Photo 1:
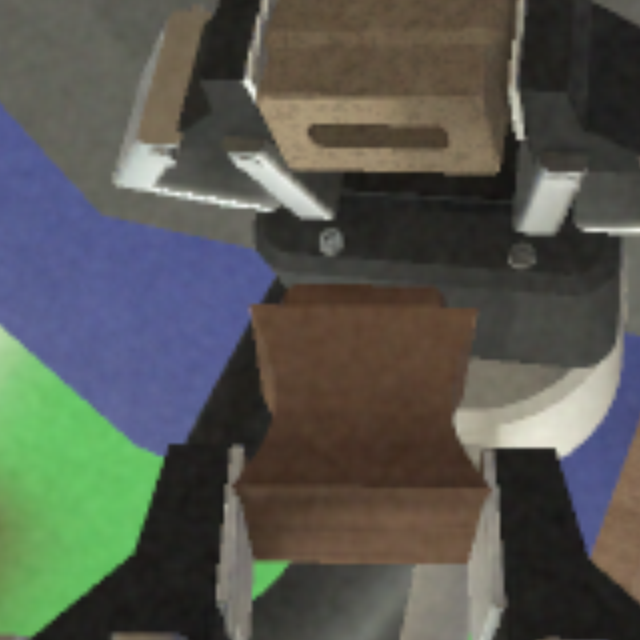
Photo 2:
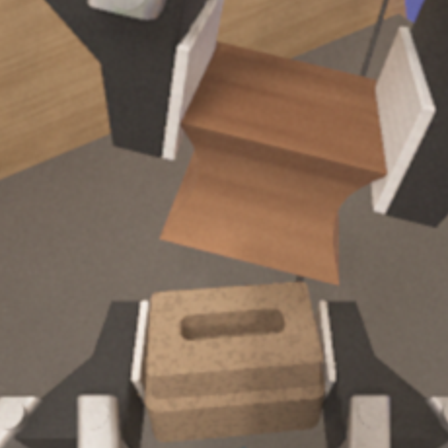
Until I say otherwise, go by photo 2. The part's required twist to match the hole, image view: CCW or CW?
CCW
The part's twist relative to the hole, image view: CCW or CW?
CW
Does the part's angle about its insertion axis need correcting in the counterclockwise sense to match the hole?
Yes.
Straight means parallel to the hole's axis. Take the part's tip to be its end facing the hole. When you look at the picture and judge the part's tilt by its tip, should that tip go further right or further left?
The tip should go further right.
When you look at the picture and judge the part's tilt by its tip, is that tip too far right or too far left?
The tip is too far left.
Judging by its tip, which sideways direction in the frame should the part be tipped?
Right
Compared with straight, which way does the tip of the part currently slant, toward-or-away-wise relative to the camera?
Toward the camera
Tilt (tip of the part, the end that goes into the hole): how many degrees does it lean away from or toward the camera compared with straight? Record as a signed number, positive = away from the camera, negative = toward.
-2°
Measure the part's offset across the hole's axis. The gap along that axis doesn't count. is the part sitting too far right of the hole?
yes
